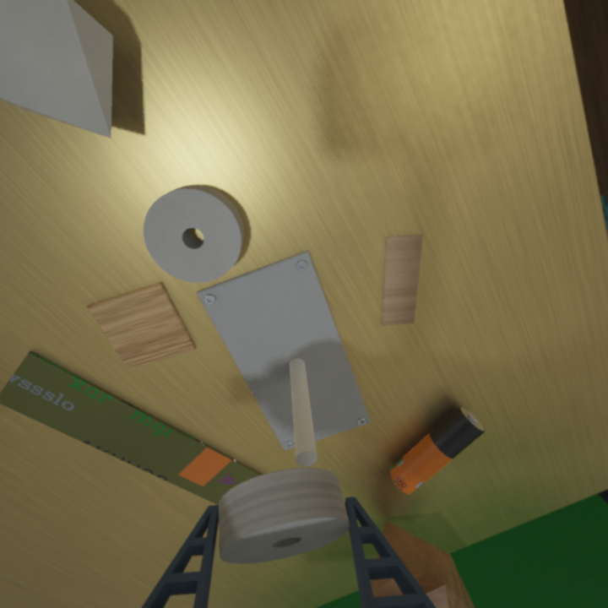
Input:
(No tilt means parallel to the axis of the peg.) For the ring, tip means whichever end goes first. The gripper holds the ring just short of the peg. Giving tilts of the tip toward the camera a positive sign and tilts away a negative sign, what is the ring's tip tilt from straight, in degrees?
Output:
+17°
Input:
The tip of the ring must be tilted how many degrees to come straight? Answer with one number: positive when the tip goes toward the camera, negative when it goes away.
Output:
-17°
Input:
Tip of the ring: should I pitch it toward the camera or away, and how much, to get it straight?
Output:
Away, 17°
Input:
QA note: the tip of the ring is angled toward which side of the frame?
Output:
Left
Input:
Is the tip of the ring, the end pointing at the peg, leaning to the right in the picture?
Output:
No
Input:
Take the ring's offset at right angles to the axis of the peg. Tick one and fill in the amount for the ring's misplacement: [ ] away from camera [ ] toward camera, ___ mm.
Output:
Toward camera, 6.2 mm
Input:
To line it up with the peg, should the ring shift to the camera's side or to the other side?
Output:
the other side
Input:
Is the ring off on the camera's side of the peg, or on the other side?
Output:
the camera's side
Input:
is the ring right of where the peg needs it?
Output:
no
